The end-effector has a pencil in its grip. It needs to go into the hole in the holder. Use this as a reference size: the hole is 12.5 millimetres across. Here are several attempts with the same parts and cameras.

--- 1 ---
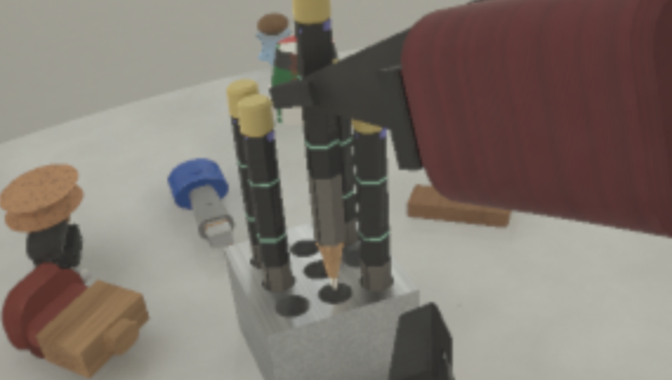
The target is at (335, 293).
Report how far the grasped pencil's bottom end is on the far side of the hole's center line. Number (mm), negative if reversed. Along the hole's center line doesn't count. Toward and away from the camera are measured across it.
0.0
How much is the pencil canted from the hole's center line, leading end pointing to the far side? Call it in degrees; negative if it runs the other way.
0
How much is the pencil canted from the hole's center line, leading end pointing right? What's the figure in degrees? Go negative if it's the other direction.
0
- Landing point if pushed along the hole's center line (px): (335, 293)

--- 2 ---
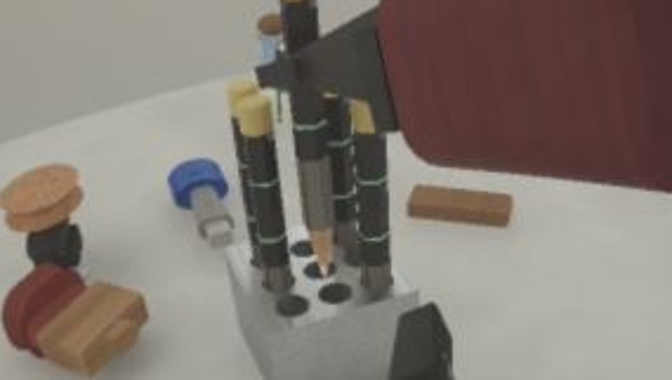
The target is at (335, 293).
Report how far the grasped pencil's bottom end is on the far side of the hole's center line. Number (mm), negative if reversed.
-1.6
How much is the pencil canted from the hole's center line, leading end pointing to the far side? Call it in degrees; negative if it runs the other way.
-1
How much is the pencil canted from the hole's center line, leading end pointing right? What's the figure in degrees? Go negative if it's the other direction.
0
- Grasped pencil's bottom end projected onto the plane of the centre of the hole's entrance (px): (327, 296)

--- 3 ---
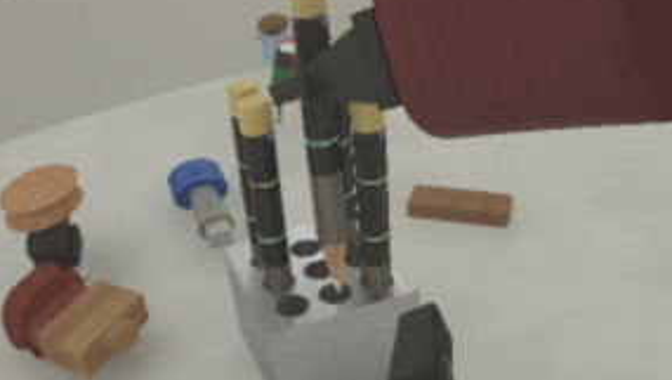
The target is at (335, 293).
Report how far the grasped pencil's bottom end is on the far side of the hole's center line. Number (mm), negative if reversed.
-2.2
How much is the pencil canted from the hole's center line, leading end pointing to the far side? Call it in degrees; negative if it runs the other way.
-3
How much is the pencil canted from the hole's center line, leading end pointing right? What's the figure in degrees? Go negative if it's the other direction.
1
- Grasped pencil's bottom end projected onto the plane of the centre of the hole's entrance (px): (339, 296)

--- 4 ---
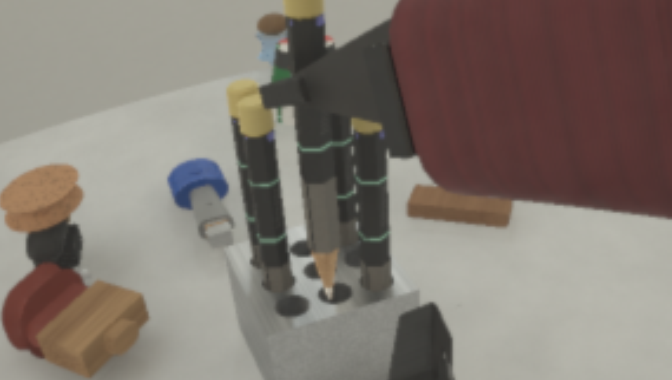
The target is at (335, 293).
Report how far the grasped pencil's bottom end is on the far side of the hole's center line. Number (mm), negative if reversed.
-11.6
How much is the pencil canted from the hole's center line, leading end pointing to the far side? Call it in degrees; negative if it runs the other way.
0
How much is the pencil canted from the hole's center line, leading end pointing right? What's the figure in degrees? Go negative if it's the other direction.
0
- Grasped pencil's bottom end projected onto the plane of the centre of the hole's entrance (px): (331, 314)

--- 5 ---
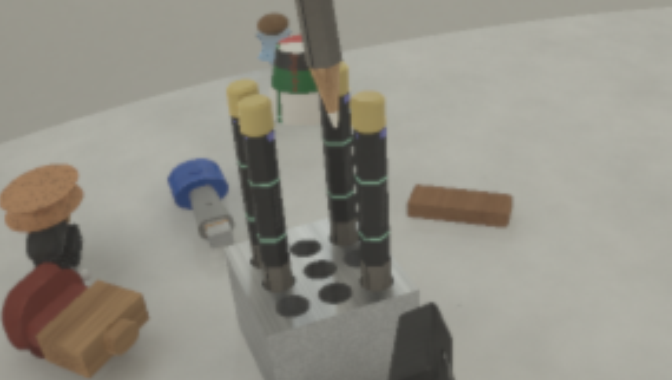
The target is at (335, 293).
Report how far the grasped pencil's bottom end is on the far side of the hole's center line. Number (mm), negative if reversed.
-1.6
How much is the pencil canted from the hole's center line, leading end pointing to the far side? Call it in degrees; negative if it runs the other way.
-2
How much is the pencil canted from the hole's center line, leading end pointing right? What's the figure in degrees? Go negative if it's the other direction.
6
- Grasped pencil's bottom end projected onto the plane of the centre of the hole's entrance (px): (348, 294)

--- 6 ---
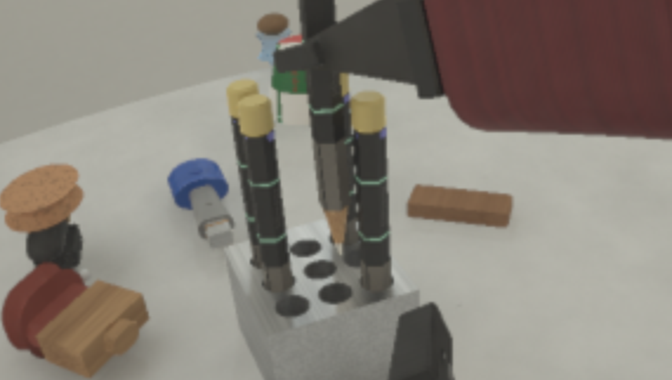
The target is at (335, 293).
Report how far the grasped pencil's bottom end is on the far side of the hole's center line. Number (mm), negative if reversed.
8.2
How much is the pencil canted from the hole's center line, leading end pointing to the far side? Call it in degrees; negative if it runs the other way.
2
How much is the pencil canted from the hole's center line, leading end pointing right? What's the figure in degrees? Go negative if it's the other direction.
1
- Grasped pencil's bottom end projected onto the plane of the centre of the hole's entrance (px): (342, 278)

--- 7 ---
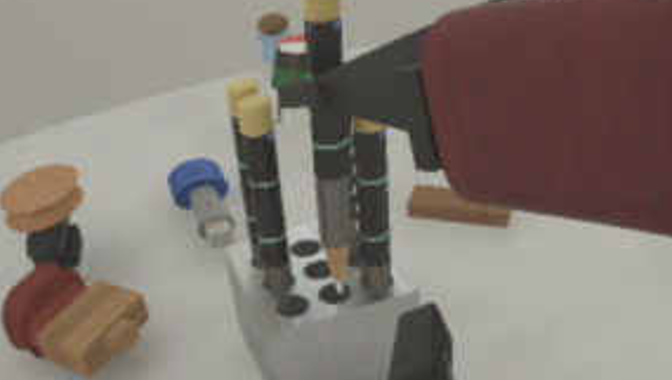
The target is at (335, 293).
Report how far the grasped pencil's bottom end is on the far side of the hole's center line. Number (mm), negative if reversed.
-3.0
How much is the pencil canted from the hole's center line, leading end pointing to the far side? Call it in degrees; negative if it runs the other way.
-1
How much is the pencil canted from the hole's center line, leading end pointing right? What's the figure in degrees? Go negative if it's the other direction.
-1
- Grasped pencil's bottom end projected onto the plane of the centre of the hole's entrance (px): (340, 297)

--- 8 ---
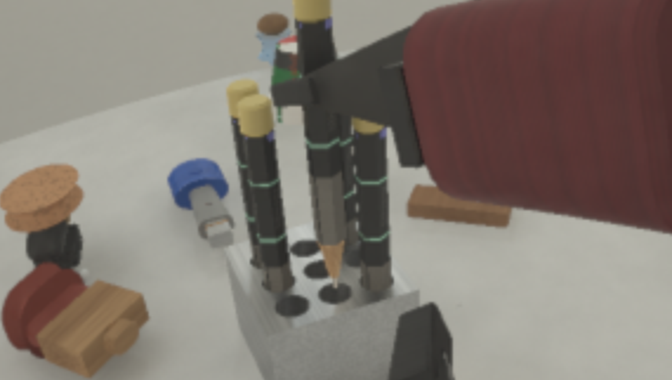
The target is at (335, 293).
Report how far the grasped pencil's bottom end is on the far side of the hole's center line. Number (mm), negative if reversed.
-0.1
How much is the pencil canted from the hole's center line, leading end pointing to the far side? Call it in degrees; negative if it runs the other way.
0
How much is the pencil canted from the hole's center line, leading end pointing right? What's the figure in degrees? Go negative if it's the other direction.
0
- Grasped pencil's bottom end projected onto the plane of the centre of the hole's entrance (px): (336, 293)
